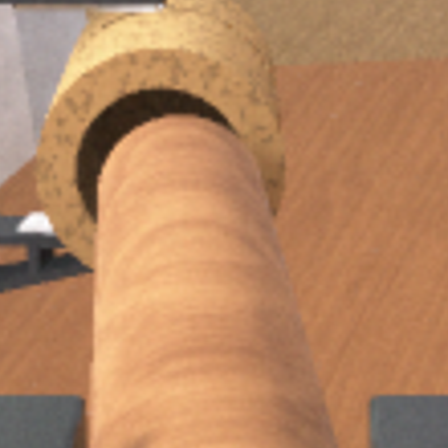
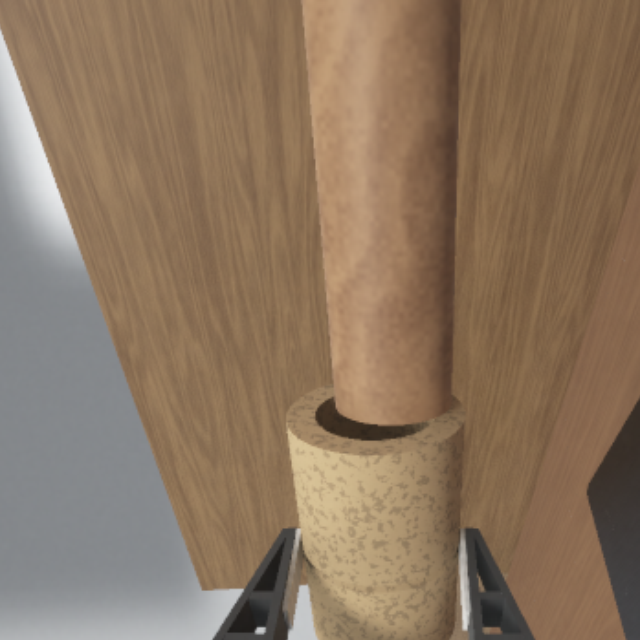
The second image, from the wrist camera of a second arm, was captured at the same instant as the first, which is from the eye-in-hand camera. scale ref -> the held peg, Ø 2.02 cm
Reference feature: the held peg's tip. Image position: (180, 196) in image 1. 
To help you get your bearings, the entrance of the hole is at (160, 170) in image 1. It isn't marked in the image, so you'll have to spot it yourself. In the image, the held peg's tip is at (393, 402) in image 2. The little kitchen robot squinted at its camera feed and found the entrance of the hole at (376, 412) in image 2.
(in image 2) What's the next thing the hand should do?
Tilt the held peg's tail end 3° closer to the camera, pivoting on its tip. Move the held peg 3 mm left and 2 mm closer to the camera. Then push it straight in.
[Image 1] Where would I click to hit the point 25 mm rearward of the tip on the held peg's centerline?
(188, 257)
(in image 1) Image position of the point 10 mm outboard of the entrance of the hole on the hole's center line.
(157, 193)
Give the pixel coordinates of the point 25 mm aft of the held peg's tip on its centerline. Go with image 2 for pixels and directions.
(389, 245)
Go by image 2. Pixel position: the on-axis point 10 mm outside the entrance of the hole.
(373, 355)
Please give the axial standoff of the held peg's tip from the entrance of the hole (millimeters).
1
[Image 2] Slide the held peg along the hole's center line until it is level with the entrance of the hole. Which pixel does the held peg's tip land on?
(393, 406)
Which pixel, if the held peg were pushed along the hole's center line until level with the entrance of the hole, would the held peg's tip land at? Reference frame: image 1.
(180, 194)
